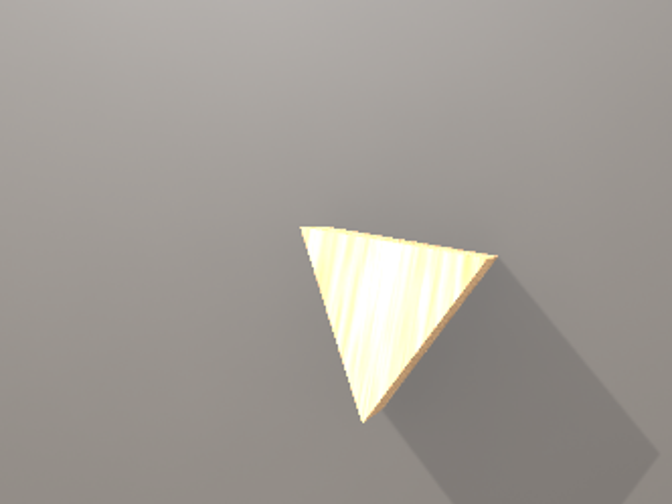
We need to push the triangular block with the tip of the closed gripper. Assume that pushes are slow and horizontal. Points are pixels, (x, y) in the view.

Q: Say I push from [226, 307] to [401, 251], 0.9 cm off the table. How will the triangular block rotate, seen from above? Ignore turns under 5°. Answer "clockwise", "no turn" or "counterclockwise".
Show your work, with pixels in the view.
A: In the view, it goes mostly right.
The center of mass is at [392, 300]. Projected to the push's height, it's at [396, 299].
The push's line passes above the center of mass.
Pushing right, above the center of mass, turns it clockwise.
Answer: clockwise
